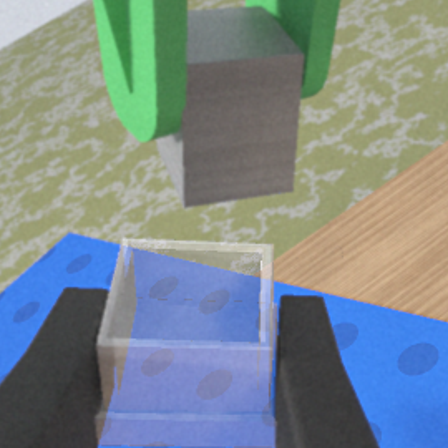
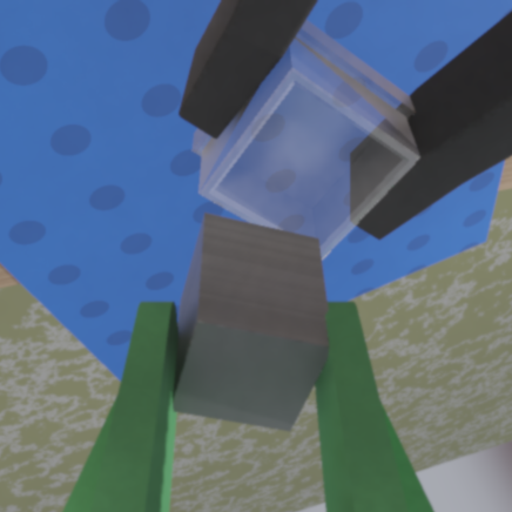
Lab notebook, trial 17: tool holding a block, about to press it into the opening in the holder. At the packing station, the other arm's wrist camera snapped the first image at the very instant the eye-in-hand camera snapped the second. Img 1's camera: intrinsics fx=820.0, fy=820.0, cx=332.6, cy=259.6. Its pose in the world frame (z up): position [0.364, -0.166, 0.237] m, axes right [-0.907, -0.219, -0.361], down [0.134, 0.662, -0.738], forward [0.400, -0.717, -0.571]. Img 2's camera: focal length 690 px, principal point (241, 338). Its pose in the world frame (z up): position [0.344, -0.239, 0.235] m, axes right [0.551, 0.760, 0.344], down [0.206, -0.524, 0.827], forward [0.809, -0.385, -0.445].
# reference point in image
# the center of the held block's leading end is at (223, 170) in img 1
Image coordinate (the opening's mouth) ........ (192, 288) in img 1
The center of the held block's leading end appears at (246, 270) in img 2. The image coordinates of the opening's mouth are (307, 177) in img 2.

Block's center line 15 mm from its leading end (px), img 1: (224, 94)
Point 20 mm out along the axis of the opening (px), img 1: (191, 197)
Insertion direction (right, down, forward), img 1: [-0.09, 0.78, 0.62]
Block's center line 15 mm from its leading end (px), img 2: (247, 329)
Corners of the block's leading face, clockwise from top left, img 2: (204, 211), (318, 237), (283, 320), (180, 300)
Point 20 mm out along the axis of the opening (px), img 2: (315, 242)
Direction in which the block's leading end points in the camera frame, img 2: [0.00, -0.70, 0.72]
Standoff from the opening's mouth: 17.3 mm
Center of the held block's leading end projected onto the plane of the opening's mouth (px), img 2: (246, 213)
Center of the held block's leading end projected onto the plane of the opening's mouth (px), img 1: (222, 246)

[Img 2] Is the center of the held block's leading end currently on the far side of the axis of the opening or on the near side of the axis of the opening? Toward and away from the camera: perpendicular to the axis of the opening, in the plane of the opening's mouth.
Far side

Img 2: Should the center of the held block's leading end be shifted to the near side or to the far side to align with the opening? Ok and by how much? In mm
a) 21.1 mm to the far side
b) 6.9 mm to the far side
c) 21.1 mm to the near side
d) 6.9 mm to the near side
d

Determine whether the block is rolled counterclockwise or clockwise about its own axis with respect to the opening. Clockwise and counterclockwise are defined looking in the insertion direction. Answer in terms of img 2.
Counterclockwise

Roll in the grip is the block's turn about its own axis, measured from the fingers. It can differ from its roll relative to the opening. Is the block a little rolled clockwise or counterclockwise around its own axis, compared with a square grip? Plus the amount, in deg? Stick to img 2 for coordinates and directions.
15.1° clockwise
